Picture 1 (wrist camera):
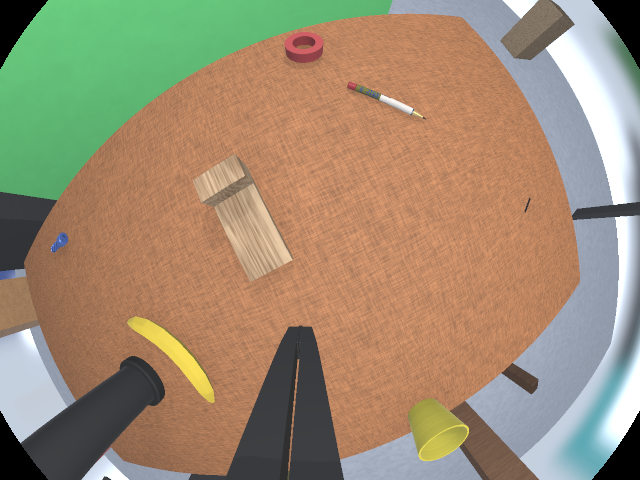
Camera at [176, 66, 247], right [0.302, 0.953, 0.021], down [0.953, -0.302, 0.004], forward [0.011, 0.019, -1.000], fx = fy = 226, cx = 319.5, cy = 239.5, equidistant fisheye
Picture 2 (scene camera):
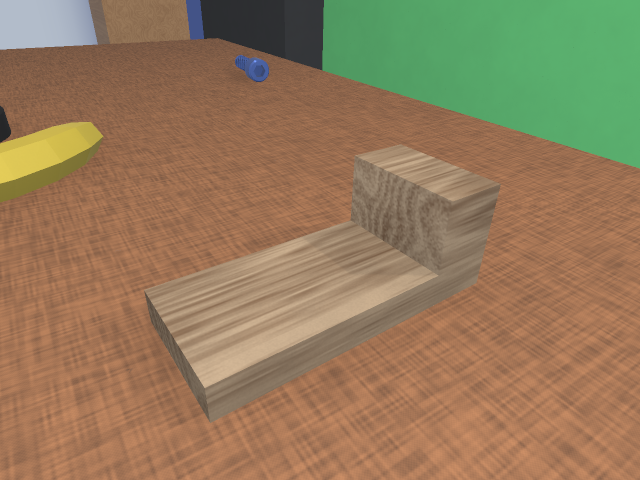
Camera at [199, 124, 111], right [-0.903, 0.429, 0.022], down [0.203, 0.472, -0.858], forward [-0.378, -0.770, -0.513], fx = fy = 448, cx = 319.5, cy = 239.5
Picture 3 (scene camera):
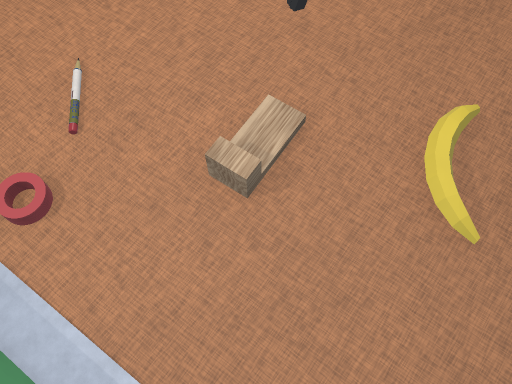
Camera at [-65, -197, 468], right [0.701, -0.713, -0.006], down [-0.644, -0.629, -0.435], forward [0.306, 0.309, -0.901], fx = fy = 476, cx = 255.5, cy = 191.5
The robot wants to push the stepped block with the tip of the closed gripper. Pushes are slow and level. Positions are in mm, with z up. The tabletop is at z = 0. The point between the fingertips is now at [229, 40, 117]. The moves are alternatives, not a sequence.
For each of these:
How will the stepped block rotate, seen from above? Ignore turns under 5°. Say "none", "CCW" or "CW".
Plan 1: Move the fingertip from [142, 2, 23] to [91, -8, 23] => none
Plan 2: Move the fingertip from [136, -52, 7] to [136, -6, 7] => CCW
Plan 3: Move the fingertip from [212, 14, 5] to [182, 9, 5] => none
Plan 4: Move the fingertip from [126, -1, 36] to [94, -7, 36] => none
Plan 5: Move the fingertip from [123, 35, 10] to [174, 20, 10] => CW
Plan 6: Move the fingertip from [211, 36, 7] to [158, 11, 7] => none
